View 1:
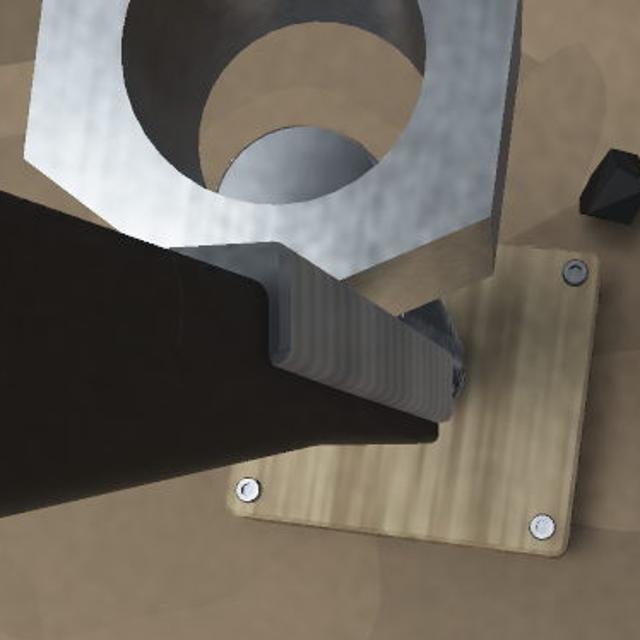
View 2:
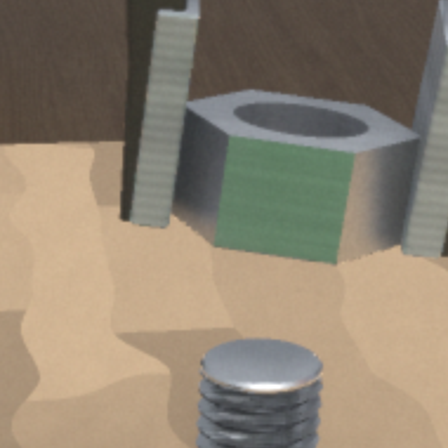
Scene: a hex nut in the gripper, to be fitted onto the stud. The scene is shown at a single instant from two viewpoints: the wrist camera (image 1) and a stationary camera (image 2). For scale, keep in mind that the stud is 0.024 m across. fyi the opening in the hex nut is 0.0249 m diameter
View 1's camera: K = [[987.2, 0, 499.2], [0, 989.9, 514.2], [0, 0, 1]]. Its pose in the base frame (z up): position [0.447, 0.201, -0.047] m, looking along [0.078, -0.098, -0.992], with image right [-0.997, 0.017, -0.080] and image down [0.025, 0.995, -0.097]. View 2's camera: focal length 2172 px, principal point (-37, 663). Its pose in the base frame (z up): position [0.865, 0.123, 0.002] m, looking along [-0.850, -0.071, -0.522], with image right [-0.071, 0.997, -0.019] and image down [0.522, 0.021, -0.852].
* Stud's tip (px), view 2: (261, 360)
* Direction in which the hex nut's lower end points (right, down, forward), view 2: [-0.09, 0.88, 0.46]
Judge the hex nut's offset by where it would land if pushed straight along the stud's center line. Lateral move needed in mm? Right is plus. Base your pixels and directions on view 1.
-8.9 mm
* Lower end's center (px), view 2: (283, 228)
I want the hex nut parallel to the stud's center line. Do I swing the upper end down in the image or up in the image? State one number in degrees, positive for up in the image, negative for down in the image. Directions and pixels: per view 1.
5.9
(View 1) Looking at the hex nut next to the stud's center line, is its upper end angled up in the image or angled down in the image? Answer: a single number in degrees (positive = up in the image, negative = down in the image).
-5.9
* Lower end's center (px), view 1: (320, 144)
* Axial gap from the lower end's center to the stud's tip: 23.0 mm
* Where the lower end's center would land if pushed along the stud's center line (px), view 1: (368, 230)
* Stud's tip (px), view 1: (299, 209)
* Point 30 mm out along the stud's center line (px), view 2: (270, 208)
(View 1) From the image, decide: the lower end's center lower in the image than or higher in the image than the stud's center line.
Lower
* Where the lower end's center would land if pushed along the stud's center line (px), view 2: (276, 342)
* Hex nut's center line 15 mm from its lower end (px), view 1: (288, 80)
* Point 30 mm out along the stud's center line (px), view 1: (211, 83)
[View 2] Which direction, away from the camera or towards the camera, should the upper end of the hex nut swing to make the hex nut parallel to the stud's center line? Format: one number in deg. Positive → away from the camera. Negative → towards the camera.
-4.6
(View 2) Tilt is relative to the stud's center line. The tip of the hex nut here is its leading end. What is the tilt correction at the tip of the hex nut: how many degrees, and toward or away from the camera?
4.6° away from the camera
